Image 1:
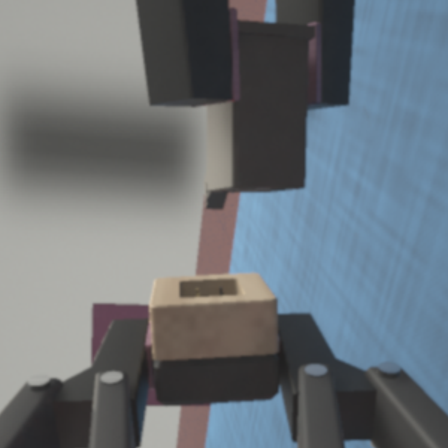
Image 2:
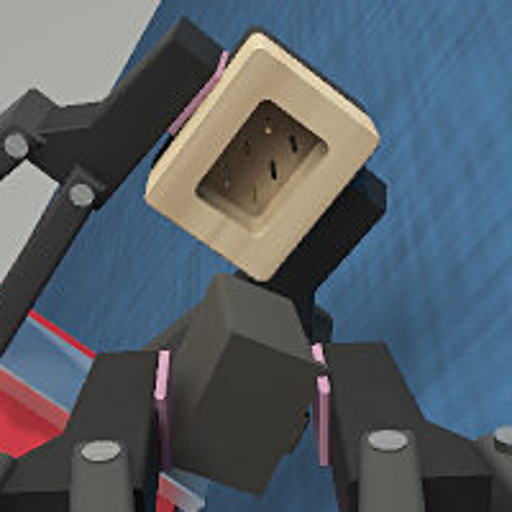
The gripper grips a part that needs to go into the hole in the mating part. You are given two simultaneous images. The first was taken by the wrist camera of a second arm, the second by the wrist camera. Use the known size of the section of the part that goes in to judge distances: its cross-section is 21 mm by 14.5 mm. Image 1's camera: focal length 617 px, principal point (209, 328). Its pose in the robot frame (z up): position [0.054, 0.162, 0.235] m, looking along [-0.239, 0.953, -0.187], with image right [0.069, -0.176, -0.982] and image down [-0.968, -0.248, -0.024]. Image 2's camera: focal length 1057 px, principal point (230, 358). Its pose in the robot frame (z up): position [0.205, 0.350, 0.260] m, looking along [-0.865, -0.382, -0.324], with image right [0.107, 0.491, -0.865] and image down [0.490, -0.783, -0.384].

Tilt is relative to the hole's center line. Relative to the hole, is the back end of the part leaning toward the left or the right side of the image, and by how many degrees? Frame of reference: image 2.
Toward the right side, 5 degrees
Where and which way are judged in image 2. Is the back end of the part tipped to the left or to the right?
right
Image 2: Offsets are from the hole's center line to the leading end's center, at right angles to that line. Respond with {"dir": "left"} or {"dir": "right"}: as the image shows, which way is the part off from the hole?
{"dir": "left"}
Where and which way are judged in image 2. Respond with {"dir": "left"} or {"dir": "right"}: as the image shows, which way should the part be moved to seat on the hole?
{"dir": "right"}
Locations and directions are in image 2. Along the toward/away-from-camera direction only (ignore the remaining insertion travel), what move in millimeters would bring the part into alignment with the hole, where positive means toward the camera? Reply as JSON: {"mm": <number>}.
{"mm": 21.8}
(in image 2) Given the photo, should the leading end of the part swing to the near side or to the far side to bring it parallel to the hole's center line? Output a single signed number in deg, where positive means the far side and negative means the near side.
-2
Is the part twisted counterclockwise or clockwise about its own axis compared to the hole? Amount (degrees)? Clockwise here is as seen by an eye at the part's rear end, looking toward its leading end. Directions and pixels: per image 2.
Counterclockwise, 12 degrees
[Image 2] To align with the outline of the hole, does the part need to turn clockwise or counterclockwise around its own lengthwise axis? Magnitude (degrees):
Clockwise, 12 degrees
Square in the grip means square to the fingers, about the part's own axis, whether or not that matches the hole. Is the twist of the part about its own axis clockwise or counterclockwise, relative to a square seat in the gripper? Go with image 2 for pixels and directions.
Clockwise
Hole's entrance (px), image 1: (210, 287)
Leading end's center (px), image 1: (253, 190)
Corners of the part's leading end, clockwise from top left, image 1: (205, 192), (233, 187), (308, 188), (269, 192)
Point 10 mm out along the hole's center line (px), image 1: (208, 246)
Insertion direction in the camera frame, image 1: [0.05, 0.96, 0.26]
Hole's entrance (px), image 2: (261, 170)
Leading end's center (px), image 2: (229, 340)
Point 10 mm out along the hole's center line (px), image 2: (263, 187)
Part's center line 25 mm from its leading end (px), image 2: (245, 407)
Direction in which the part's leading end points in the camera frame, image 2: [-0.09, -0.41, 0.91]
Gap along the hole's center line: 23.5 mm
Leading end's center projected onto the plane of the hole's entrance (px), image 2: (228, 286)
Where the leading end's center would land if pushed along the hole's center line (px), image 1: (256, 304)
